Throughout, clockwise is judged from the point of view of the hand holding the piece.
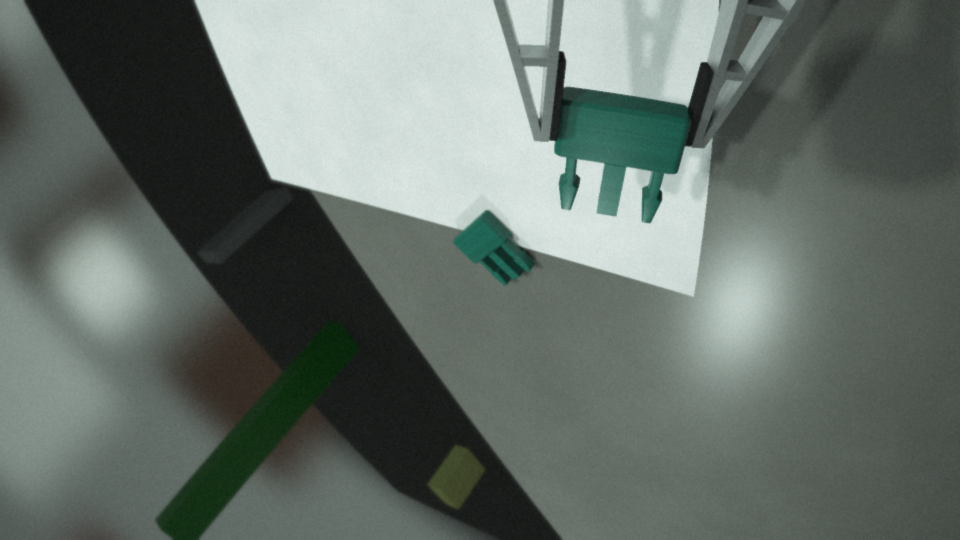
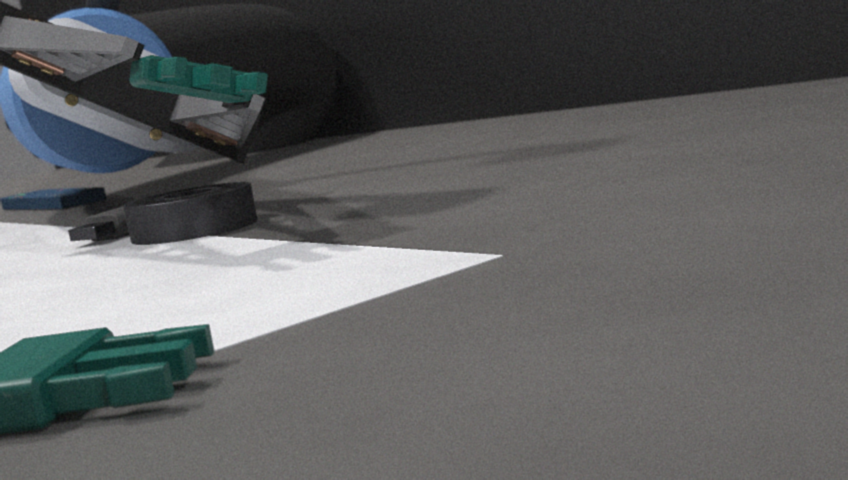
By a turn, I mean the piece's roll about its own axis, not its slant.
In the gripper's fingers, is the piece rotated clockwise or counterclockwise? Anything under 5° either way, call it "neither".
clockwise
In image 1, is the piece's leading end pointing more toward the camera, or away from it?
away
